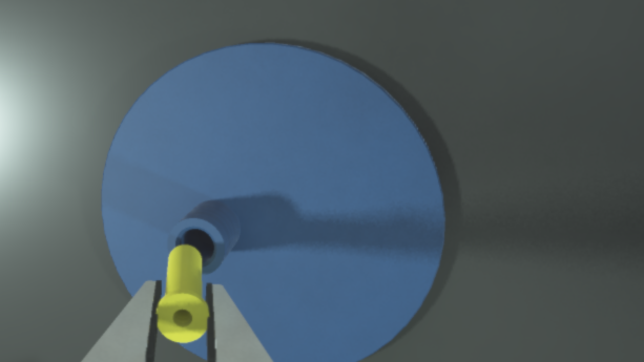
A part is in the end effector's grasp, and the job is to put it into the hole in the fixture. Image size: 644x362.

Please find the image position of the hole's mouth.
(195, 247)
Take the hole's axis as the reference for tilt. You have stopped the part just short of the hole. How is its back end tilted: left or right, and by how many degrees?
Right, 16°
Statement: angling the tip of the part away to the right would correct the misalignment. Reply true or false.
true
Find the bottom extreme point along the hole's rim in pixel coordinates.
(195, 264)
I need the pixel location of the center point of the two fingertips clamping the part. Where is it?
(183, 289)
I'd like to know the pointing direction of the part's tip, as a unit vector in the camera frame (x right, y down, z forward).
[0.05, -0.22, 0.97]
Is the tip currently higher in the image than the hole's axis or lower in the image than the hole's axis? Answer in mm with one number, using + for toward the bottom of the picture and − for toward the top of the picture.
3.6
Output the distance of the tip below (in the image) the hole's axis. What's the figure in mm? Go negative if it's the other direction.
3.6
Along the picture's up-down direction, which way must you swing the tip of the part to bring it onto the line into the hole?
Downward
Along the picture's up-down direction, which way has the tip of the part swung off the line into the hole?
Upward
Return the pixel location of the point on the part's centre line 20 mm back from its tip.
(183, 291)
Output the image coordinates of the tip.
(185, 260)
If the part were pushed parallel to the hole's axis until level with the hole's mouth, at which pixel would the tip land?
(187, 258)
